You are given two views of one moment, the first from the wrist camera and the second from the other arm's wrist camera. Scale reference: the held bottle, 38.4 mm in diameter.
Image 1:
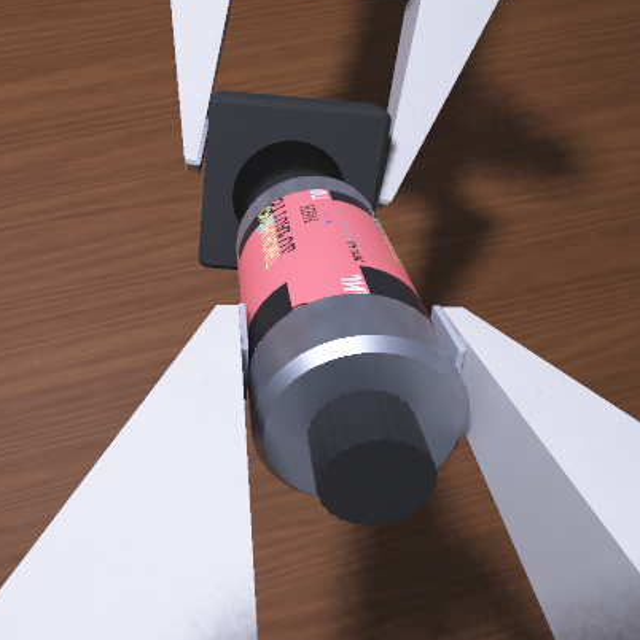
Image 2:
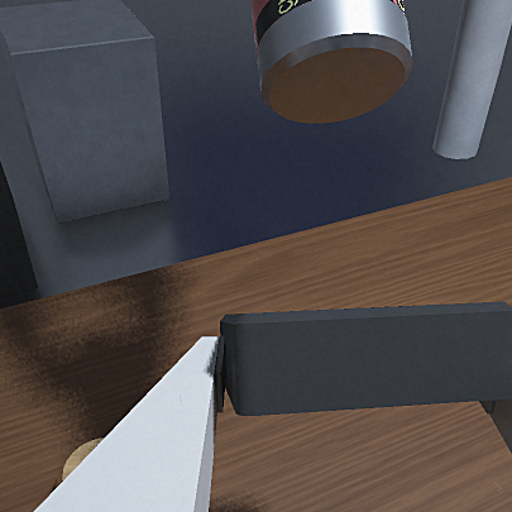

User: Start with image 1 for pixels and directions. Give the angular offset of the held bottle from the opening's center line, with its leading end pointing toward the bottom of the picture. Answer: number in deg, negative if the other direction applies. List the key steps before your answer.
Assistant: Leading end at (306, 240)
50 mm back along its center line: (337, 345)
If it were straight, that would be at (332, 315)
The difference has a component of 31.3 px toward the bottom of the picture
At about 4.41 px/mm, that's 31.3 / 4.41 = 7.1 mm
Its tail end leans asin(7.1 / 50) = 8° that way, so its leading end points toward the top of the picture
Answer: -8
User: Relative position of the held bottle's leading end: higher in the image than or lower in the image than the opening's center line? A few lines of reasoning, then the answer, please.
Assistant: Leading end at (306, 240), opening at (289, 197)
Gap along the axis ≈ 55.8 mm
Pushed straight in, it lands at (289, 191)
Its miss has a component of 6.8 px toward the top of the picture
Scale that way ≈ 2.82 px/mm
Offset = 6.8 / 2.82 = 2.4 mm
Answer: Higher
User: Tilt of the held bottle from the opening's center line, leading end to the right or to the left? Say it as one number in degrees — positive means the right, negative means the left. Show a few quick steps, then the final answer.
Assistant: Leading end at (306, 240)
50 mm back along its center line: (337, 345)
If it were straight, that would be at (332, 315)
The difference has a component of 7.0 px to the right
At about 4.89 px/mm, that's 7.0 / 4.89 = 1.4 mm
Its tail end leans asin(1.4 / 50) = 2° that way, so its leading end points to the left
Answer: -2
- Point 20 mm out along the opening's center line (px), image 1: (294, 213)
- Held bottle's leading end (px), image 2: (336, 90)
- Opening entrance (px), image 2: (341, 308)
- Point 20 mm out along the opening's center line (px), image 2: (338, 232)
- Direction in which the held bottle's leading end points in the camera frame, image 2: [0.10, 0.99, -0.09]
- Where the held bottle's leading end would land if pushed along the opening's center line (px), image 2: (344, 308)
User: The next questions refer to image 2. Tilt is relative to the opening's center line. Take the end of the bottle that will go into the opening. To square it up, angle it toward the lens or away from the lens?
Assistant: Away from the lens
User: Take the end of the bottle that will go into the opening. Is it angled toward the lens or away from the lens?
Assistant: Toward the lens
